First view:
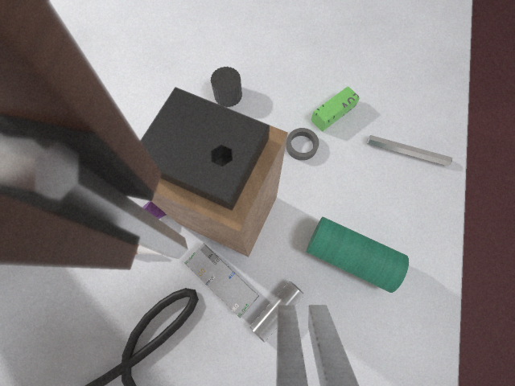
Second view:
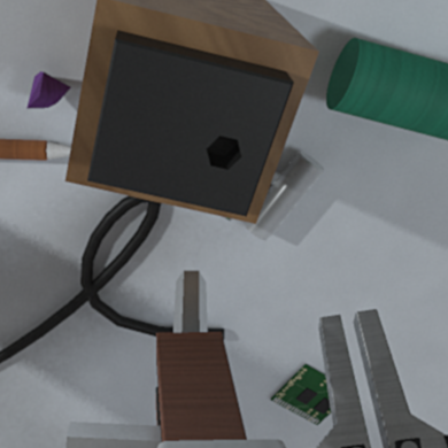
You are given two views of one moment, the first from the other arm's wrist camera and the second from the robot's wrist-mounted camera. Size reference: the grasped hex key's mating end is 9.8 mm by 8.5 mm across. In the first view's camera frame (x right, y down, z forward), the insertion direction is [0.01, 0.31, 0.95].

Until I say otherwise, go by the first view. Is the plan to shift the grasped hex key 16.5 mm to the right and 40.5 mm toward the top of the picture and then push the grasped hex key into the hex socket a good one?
Not yet. Swing the grasped hex key's back end 3° to the right, pivoting on its leading end. Roll it 14° clockwise, as seen from its back end. Then make that move, and guide it straight in.
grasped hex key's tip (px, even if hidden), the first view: (176, 247)
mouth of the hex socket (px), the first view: (221, 155)
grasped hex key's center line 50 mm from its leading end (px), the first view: (114, 213)
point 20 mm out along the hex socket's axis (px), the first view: (215, 133)
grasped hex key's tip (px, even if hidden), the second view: (191, 281)
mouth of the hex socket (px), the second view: (223, 152)
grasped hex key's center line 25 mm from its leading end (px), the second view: (190, 322)
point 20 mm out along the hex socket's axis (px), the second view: (230, 178)
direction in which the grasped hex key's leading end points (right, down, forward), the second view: [0.09, -0.52, 0.85]
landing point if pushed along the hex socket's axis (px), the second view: (190, 280)
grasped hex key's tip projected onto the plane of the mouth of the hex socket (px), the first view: (177, 247)
